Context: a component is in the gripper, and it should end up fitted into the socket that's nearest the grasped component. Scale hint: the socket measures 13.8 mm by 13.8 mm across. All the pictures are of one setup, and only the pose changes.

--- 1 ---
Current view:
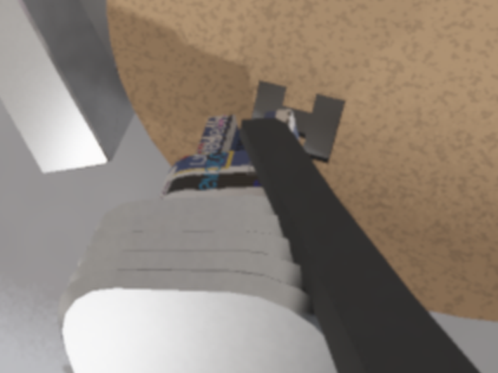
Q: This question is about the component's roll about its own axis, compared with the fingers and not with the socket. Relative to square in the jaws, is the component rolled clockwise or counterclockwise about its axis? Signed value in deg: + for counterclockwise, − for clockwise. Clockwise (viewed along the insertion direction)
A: 23.2
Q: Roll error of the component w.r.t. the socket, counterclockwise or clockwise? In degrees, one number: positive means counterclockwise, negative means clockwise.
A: 23.3
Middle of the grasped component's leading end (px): (259, 146)

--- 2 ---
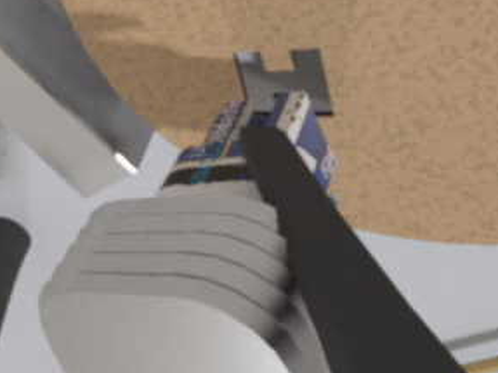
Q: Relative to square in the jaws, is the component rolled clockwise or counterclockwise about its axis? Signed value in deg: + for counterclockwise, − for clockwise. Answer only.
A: 30.7
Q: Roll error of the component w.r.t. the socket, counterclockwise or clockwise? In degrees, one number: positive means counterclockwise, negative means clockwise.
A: 10.9
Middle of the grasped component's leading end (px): (279, 129)

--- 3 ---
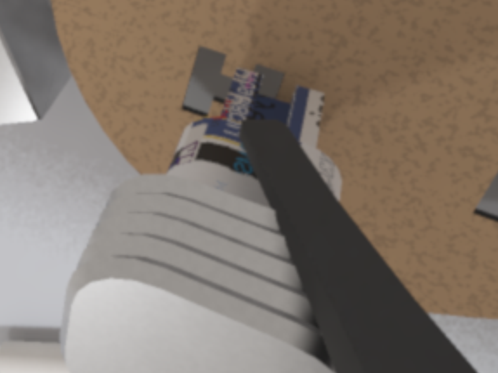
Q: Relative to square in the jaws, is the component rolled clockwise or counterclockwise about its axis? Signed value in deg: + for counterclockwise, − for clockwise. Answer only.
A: -4.0
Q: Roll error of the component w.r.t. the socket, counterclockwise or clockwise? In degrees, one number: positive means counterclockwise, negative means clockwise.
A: 2.0
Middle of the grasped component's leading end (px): (270, 110)

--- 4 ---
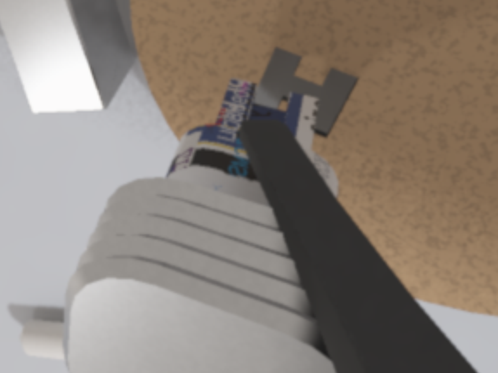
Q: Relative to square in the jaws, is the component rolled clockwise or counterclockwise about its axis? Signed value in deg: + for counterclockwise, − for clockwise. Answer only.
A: 0.0
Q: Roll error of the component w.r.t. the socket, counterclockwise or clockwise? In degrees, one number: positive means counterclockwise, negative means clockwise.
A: 9.7
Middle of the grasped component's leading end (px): (267, 119)

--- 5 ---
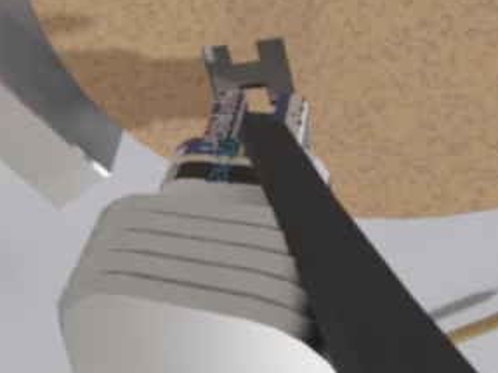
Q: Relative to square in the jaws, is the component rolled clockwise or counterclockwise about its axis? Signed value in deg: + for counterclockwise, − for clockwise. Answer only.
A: 14.3
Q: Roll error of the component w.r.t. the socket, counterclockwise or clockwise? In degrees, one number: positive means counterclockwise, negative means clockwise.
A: -5.9
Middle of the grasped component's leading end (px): (265, 124)

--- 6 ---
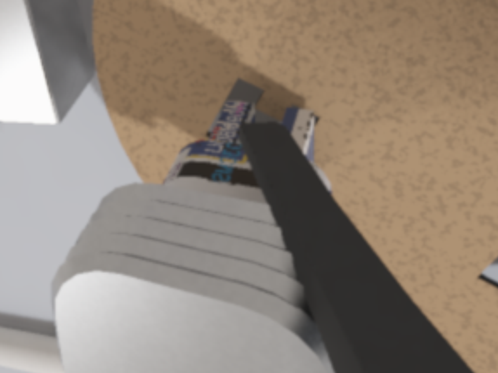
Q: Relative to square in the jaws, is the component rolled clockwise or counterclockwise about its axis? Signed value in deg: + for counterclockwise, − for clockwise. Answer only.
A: 11.2
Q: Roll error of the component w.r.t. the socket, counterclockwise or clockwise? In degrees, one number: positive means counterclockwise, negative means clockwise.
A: 26.1
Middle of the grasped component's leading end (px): (271, 138)

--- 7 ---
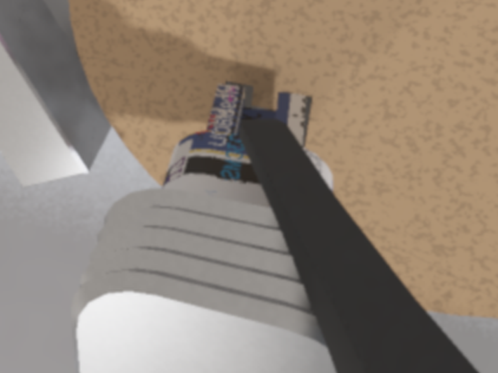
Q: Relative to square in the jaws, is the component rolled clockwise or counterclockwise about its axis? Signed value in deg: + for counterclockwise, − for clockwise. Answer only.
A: 6.1
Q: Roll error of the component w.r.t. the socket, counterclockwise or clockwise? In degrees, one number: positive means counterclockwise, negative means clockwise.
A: 2.2
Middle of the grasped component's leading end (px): (259, 121)

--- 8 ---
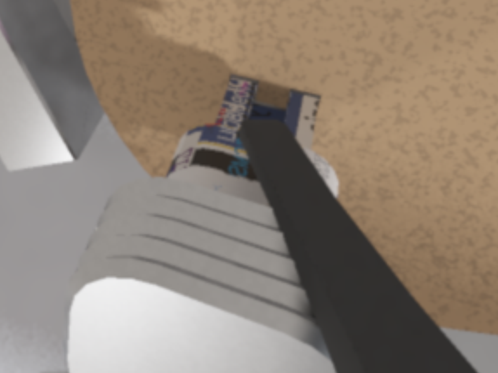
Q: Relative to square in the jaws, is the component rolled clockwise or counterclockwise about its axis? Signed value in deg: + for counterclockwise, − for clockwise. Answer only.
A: 0.0
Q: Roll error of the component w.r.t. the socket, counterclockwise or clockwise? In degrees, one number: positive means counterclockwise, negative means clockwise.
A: 0.0
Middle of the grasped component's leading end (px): (267, 119)
